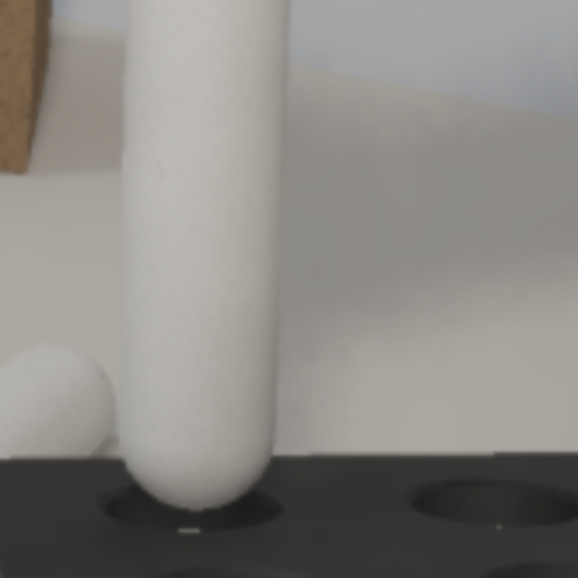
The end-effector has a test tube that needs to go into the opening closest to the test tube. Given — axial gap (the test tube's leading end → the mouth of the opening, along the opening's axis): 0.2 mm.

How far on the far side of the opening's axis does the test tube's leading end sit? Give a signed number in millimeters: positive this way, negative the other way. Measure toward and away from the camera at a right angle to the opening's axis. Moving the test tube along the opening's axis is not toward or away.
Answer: -0.3
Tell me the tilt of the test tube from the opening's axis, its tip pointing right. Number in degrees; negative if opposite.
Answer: 0
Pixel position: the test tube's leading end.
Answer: (194, 505)
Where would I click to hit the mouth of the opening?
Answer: (189, 505)
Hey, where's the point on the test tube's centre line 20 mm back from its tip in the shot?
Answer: (200, 300)
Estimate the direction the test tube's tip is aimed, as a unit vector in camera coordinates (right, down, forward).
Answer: [-0.01, 0.97, 0.24]
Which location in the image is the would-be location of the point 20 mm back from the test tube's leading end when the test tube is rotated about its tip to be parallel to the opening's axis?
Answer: (200, 300)
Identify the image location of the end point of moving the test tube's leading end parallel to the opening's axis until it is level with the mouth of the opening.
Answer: (194, 506)
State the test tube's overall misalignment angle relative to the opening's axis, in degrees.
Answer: 0
